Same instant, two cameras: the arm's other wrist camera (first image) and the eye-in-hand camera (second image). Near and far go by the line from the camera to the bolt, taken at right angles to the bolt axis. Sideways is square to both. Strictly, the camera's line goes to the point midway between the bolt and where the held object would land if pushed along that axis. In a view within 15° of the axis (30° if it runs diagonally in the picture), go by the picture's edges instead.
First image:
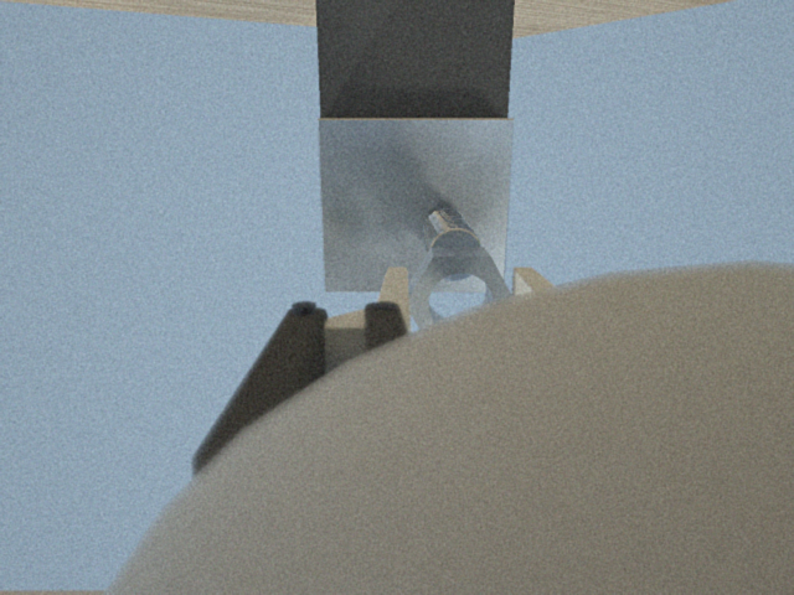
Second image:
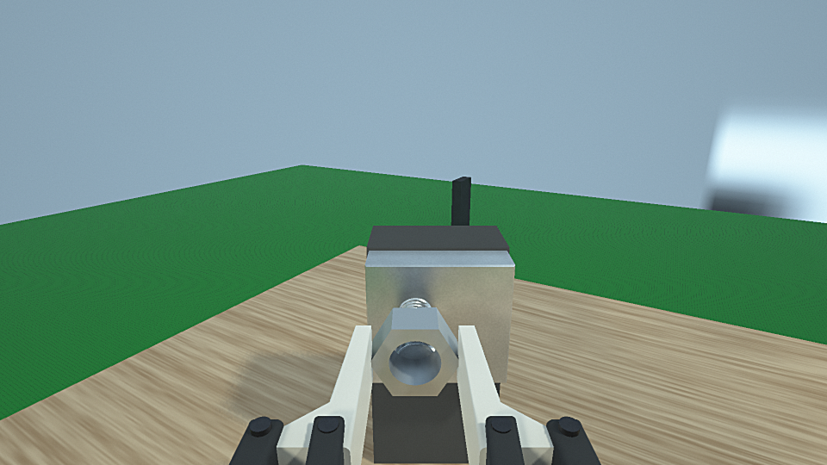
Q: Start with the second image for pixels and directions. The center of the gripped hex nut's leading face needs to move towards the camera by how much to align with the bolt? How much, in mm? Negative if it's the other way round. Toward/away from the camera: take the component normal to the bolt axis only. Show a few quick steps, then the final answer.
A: The second image: leading end at (414, 339), bolt at (415, 363)
The first image: leading end at (456, 291), bolt at (455, 255)
Let g be the gap along the axis, d the offset away from the second image's camera, and s the offset to the right in the second image
s ≈ -0.3 mm
In the second image it looks -8.1 mm out along the axis: 0.57 g + 0.82 d = -8.1
In the first image it looks 9.4 mm out along the axis: 0.25 g - 0.88 d - 0.4 s = 9.4
Solving: g = 0.7 mm, d = -10.4 mm
Answer: -10.4

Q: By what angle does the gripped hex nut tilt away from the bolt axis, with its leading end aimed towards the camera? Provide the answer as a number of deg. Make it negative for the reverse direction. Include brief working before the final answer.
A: If it were straight, the gripped hex nut would be seen about 32° from end-on
It's seen about 34° from end-on
Its back end leans 34 - 32 = 2° farther from the camera, so its leading end points closer to the camera
Answer: 2

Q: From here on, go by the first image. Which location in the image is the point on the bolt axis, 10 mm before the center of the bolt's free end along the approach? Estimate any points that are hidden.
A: (459, 264)

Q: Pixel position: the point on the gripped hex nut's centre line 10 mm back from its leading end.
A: (459, 300)

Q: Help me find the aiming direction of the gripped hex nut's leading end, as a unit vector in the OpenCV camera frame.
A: [0.01, -0.27, 0.96]

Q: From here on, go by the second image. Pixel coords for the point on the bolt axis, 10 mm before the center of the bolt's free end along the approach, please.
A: (415, 381)

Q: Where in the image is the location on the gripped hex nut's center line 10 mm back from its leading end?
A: (415, 356)

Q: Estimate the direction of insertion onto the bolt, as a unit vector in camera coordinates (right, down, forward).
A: [0.00, -0.30, 0.96]

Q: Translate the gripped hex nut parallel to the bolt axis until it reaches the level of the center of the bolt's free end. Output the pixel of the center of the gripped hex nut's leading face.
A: (414, 338)

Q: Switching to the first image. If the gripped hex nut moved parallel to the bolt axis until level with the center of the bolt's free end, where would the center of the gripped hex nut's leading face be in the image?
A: (455, 290)

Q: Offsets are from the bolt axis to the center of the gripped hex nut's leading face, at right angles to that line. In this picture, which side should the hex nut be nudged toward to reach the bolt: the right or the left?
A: It should be nudged toward the right.

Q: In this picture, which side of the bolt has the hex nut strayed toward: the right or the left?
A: It has strayed toward the left.
